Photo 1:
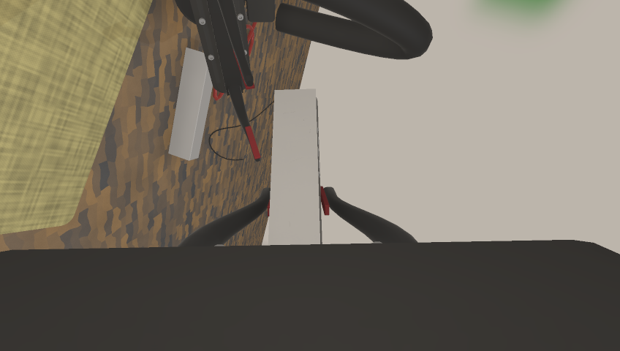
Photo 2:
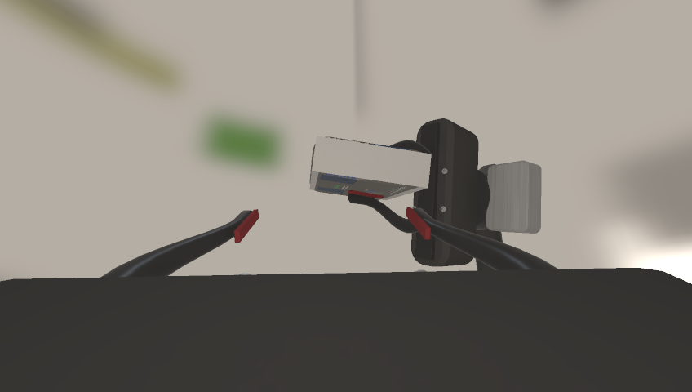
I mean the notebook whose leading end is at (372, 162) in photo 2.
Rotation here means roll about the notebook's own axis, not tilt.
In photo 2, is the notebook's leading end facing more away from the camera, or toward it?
toward
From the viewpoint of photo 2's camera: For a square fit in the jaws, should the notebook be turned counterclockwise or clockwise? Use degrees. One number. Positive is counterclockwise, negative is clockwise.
3
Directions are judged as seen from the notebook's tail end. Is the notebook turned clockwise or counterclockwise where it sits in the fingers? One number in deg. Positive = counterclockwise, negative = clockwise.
3
